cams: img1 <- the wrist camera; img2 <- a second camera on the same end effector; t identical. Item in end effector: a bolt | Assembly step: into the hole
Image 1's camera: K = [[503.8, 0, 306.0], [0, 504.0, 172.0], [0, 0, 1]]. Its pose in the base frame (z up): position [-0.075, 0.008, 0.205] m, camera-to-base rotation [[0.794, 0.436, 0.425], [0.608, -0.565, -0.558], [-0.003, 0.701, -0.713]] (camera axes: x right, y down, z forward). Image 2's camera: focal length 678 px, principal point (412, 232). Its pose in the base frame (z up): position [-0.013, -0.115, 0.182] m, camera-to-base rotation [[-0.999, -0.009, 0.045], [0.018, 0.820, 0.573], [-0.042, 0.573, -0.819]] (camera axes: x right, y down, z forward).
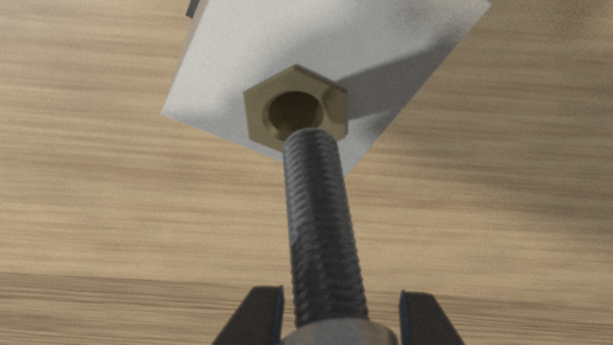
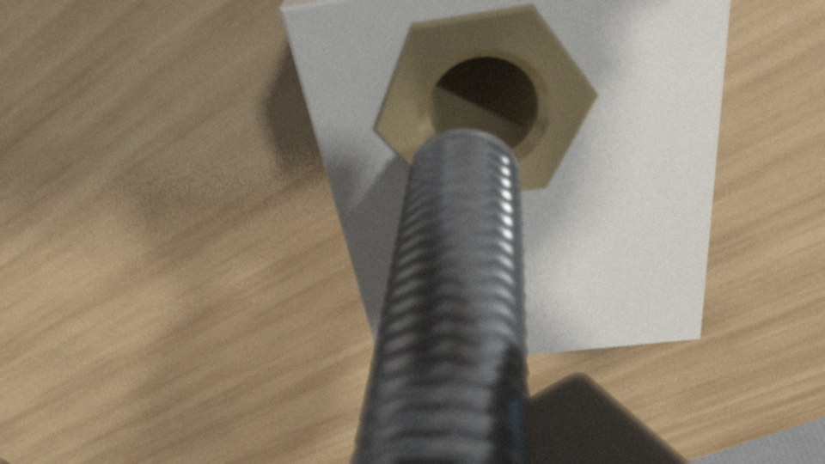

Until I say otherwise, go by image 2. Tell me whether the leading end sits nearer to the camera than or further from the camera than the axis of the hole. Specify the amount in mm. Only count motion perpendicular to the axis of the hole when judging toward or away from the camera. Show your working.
Image 2: leading end at (464, 174), hole at (483, 113)
Image 1: leading end at (310, 148), hole at (296, 117)
Let g be the gap along the axis, d the offset away from image 2's camera, and s the offset to the right in image 2
s ≈ -3.4 mm
In image 2 it looks 8.1 mm out along the axis: 0.43 g + 0.9 d + 0.03 s = 8.1
In image 1 it looks 8.4 mm out along the axis: 0.62 g - 0.68 d - 0.39 s = 8.4
Solving: g = 14.0 mm, d = 2.4 mm
So: 2.4 mm further
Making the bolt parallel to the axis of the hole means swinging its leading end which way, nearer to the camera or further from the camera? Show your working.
Leading end at (464, 174)
30 mm back along its center line: (451, 328)
If it were straight, that would be at (471, 318)
The difference has a component of 9.3 px further from the camera
At about 7.03 px/mm, that's 9.3 / 7.03 = 1.3 mm
Its back end leans asin(1.3 / 30) = 2° that way, so its leading end points nearer to the camera
So: Further
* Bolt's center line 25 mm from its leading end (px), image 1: (318, 215)
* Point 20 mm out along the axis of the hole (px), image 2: (490, 179)
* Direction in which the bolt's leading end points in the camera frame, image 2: [0.11, -0.61, 0.78]
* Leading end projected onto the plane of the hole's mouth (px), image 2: (463, 130)
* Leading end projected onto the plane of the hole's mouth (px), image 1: (309, 117)
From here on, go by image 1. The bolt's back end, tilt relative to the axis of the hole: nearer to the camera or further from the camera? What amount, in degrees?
0°
